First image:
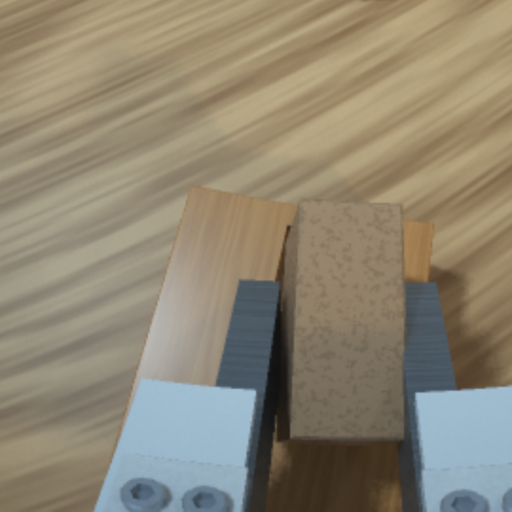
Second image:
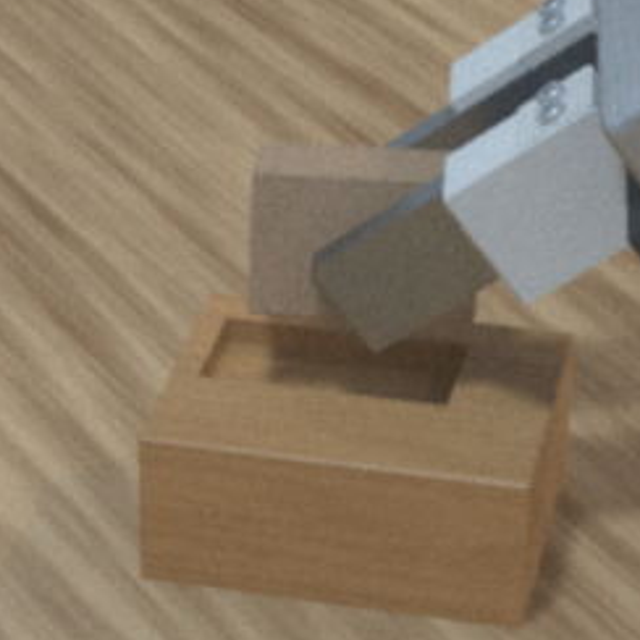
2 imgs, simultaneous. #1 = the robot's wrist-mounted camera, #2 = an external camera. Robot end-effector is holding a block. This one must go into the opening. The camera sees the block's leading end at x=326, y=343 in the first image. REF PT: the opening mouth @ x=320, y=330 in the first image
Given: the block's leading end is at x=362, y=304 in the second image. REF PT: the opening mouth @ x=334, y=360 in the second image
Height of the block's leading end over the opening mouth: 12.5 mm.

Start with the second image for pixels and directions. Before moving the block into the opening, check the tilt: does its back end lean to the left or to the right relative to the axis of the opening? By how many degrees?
right, 1°
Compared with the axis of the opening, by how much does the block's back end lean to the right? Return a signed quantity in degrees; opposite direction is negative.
1
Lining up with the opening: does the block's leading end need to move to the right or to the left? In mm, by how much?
left, 5.5 mm
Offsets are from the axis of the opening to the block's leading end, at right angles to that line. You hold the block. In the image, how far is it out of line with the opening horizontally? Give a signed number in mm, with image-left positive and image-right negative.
-5.5 mm
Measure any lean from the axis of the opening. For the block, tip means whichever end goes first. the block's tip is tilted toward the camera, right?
yes
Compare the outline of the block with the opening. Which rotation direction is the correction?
Clockwise
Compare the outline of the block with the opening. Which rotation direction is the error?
Counterclockwise
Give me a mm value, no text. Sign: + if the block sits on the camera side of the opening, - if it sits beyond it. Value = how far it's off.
-1.5
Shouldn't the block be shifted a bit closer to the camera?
Yes
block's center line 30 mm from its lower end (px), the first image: x=351, y=316
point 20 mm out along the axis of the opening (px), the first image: x=318, y=312
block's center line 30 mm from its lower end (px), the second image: x=369, y=163
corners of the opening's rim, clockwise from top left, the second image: x=226, y=317, x=468, y=345, x=447, y=406, x=198, y=376
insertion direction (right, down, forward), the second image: [0.03, 0.84, 0.54]
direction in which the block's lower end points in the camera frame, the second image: [-0.01, 0.91, 0.41]
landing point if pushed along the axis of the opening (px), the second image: x=361, y=357
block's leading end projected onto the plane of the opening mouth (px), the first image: x=327, y=352
